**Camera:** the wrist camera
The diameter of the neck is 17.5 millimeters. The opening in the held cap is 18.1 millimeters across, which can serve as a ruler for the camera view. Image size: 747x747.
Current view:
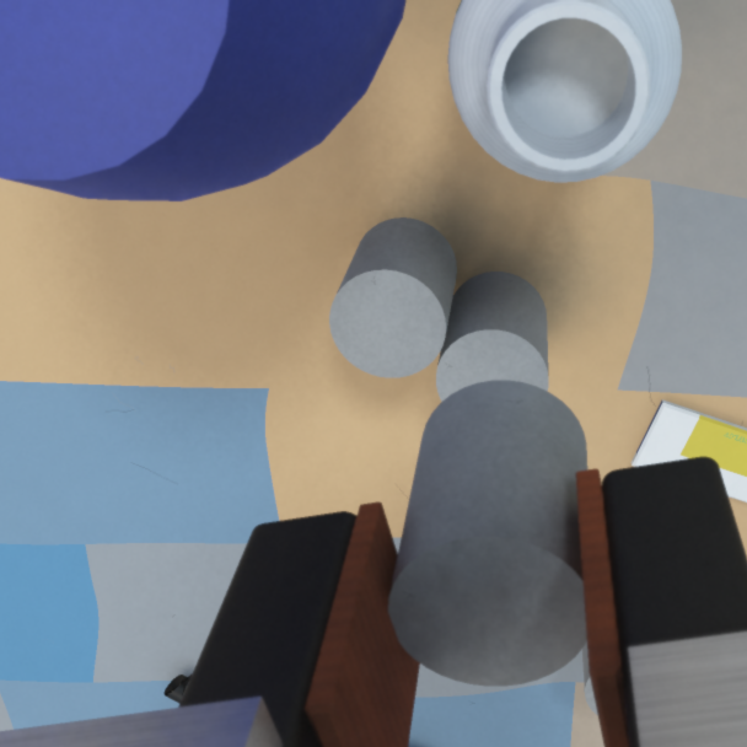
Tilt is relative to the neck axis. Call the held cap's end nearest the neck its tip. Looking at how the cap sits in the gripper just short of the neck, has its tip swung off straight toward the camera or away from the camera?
Its tip has swung 4° toward the camera.
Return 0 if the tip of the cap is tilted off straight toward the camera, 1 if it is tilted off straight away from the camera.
0
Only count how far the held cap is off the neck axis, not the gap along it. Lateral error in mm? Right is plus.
-7.5 mm
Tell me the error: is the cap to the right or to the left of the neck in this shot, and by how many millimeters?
To the left, 7.5 millimeters
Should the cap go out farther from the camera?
No
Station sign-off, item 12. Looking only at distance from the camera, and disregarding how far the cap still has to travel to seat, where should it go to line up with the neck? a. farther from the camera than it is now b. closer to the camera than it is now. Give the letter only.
b
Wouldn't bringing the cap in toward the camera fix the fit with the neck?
Yes
